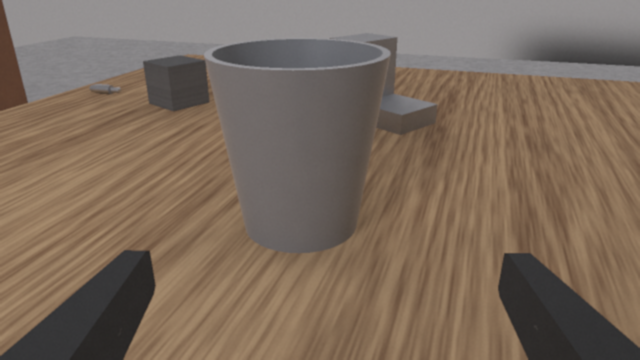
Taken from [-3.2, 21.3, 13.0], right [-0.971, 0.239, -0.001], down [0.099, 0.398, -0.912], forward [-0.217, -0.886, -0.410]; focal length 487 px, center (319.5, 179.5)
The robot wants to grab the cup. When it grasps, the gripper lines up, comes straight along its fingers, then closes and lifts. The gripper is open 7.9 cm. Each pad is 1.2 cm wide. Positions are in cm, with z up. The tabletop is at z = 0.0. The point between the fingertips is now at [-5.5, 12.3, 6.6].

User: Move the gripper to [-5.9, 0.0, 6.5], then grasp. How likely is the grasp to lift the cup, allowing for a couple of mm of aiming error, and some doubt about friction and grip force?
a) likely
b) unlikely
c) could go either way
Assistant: b

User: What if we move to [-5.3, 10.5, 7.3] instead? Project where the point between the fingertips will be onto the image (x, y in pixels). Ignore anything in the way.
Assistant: [298, 208]

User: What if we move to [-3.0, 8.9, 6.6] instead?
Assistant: [209, 213]

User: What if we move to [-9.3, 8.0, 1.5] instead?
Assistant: [395, 304]

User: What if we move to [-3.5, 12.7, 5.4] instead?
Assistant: [240, 338]

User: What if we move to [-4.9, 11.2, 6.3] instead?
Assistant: [292, 257]

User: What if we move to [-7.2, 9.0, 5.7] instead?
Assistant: [352, 225]

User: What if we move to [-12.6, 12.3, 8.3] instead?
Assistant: [609, 170]
